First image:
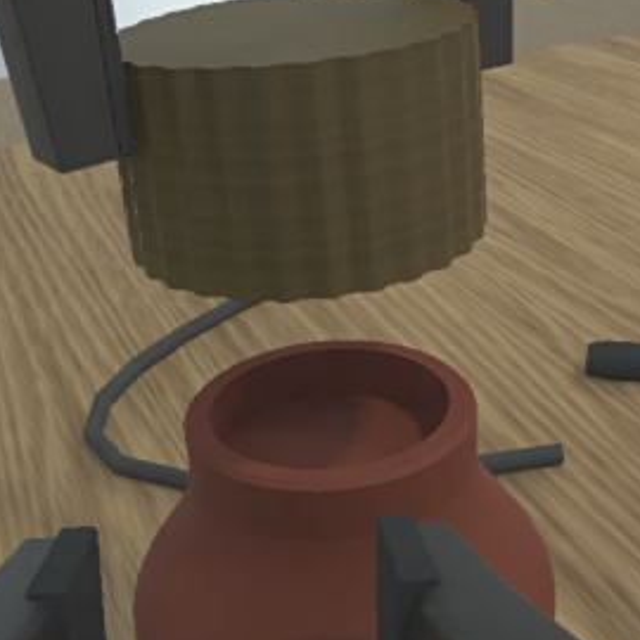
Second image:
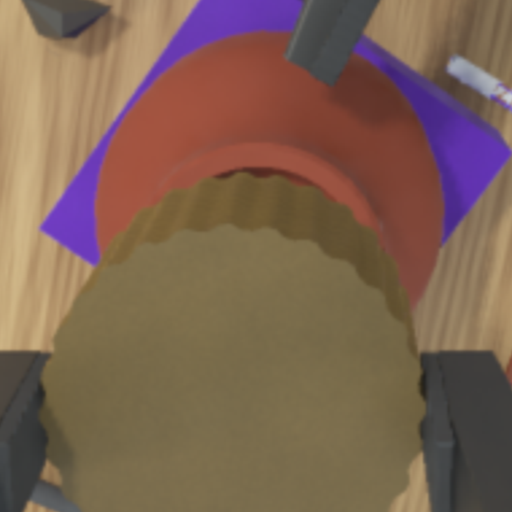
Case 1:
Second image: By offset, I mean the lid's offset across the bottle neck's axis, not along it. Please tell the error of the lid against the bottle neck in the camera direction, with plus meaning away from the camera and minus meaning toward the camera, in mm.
+2 mm
